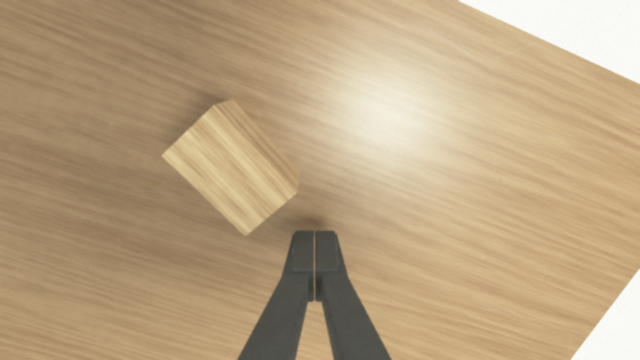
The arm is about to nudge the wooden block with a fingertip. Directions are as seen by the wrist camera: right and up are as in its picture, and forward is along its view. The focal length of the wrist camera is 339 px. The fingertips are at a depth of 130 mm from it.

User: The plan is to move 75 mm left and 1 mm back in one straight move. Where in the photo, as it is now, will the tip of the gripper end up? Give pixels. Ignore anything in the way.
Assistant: [116, 245]

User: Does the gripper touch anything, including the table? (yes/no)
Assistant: no
